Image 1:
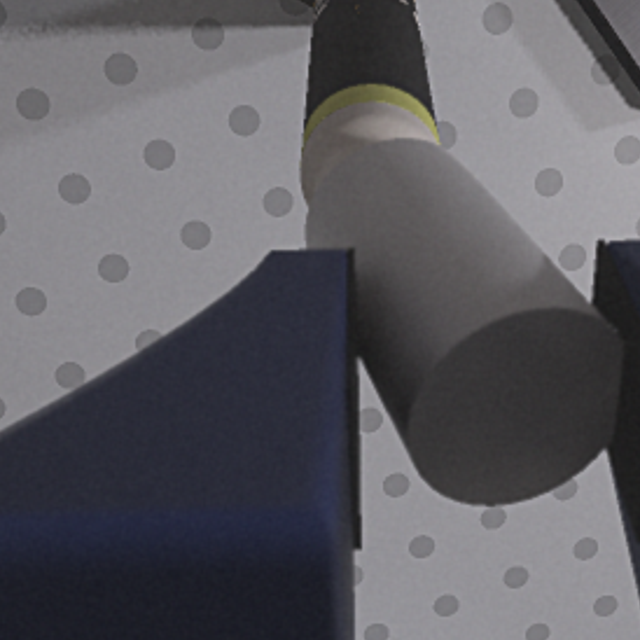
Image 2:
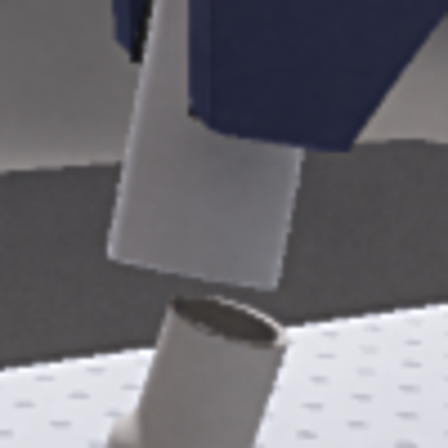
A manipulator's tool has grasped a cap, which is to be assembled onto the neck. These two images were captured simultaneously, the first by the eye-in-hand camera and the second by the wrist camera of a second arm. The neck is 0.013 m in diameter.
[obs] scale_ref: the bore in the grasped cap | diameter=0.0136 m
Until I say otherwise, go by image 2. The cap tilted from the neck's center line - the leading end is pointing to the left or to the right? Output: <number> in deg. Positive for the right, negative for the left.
+8

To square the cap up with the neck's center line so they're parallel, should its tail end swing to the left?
No

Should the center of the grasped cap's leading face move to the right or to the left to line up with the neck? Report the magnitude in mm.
5.4 mm right

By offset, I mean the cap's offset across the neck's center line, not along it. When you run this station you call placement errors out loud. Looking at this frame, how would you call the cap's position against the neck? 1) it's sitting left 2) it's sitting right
1

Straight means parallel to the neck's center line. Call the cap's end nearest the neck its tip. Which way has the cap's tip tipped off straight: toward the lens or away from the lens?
Toward the lens, by 14°.

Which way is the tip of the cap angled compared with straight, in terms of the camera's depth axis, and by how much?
Toward the camera, 14°
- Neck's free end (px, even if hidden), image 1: [374, 248]
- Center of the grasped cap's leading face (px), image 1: [392, 221]
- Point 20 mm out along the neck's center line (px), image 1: [380, 363]
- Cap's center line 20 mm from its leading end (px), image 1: [465, 328]
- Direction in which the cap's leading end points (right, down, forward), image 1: [-0.27, -0.48, 0.83]
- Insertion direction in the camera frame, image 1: [0.00, -0.53, 0.85]
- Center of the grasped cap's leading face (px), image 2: [190, 272]
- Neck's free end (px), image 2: [230, 320]
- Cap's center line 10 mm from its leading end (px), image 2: [208, 178]
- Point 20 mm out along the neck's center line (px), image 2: [291, 141]
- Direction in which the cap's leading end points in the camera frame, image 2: [-0.18, 0.98, 0.01]
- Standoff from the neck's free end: 3.7 mm
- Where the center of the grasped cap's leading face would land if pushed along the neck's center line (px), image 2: [180, 304]
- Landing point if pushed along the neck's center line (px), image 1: [391, 203]

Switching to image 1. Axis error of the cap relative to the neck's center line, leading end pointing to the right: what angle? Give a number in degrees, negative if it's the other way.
-16

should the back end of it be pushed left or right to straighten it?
left
